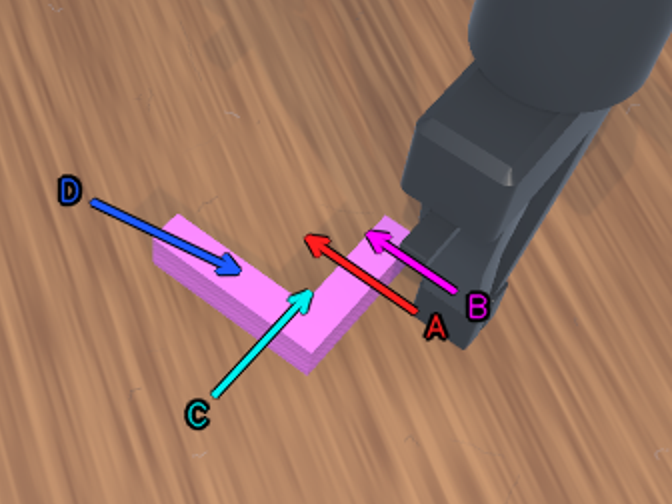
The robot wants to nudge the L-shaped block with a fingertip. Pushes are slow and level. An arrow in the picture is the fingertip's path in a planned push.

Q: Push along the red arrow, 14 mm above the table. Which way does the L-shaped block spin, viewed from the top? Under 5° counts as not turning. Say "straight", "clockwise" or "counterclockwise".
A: counterclockwise
